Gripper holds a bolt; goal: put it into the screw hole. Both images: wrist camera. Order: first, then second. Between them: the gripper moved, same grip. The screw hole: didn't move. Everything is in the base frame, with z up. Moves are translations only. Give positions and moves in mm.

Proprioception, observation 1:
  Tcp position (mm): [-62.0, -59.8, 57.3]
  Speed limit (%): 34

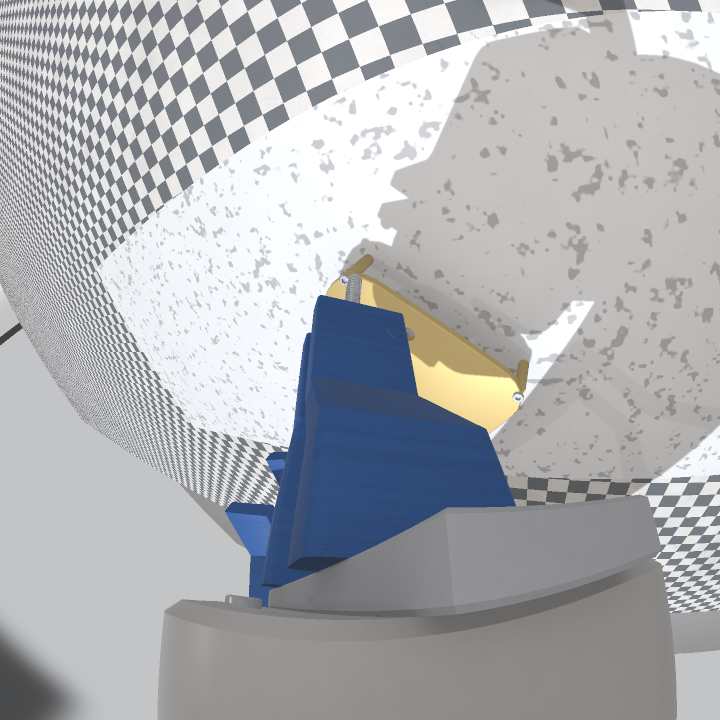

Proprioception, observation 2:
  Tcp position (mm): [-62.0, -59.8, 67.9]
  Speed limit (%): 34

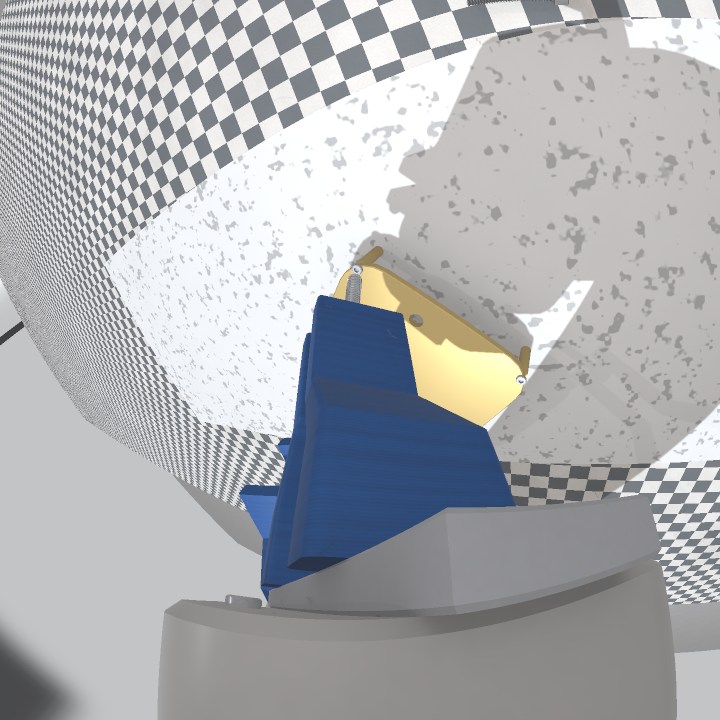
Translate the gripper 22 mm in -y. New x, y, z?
[-62.0, -81.8, 67.9]
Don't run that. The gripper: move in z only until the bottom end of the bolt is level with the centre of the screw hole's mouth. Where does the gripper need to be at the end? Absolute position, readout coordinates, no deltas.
[-62.0, -59.8, 47.0]
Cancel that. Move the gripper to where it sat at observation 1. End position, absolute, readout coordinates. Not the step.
[-62.0, -59.8, 57.3]
